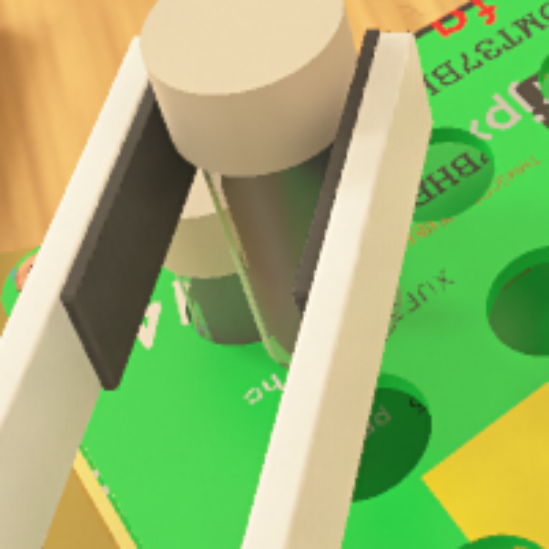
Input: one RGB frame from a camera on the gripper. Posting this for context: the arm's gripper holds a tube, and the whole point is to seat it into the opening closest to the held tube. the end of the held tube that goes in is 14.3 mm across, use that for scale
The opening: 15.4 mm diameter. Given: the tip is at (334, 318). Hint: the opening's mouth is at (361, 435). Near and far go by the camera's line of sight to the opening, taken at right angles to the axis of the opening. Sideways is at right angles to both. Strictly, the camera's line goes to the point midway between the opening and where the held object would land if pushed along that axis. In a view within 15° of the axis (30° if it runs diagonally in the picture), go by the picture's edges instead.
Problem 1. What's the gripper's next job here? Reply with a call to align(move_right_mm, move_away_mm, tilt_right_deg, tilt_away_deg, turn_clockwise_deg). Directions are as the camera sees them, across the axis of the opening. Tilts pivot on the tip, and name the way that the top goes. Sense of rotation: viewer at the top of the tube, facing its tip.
align(-0.9, -1.9, 0, 0, 0)
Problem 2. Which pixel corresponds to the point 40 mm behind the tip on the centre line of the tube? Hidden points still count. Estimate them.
(252, 50)
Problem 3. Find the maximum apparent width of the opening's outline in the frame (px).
152 px
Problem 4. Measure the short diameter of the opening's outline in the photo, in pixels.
119 px
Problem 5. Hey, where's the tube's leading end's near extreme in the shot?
(349, 367)
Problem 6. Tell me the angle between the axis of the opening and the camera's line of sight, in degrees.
33°
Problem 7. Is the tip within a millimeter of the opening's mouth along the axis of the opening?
No
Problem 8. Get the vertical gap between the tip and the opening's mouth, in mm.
19 mm
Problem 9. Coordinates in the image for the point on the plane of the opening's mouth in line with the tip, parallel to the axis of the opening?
(364, 418)
